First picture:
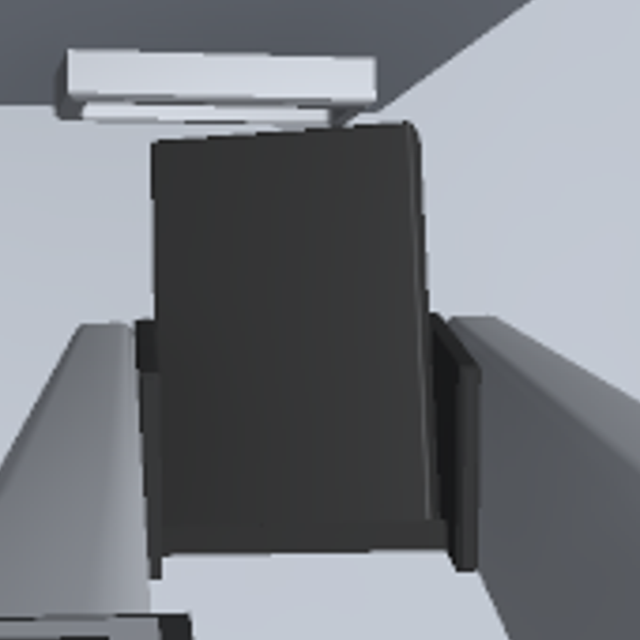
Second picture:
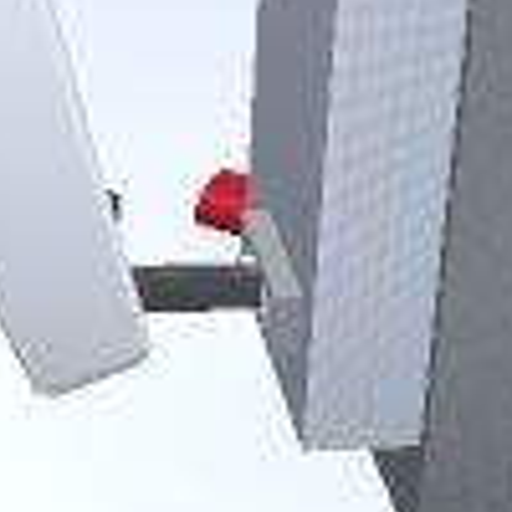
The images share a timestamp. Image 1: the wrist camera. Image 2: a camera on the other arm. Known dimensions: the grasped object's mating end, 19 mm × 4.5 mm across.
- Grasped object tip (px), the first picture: [284, 136]
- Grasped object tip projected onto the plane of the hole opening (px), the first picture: [283, 108]
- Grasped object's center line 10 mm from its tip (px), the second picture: [162, 288]
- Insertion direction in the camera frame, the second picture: [0.98, -0.04, 0.18]
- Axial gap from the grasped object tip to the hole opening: 2 mm
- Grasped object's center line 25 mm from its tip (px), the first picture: [297, 490]

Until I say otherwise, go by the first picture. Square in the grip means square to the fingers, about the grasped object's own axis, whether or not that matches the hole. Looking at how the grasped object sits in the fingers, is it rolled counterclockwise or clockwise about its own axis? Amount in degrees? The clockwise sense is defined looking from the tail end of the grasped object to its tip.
Counterclockwise, 17°
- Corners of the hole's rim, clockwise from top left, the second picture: [242, 226], [270, 302], [268, 337], [240, 260]

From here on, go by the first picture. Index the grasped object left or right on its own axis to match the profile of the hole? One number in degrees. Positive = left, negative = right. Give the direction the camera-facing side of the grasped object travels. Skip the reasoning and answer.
-26
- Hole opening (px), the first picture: [213, 113]

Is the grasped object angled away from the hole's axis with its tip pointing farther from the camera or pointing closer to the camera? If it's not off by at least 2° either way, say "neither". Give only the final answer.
neither
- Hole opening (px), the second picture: [255, 280]
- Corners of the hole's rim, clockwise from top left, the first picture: [87, 103], [350, 109], [332, 123], [77, 117]
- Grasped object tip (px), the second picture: [246, 285]
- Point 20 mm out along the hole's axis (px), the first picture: [220, 390]
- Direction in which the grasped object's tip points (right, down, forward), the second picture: [0.98, -0.03, 0.18]
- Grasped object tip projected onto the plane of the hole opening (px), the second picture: [262, 284]

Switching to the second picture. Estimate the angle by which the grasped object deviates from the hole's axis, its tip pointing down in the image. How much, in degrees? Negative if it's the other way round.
0
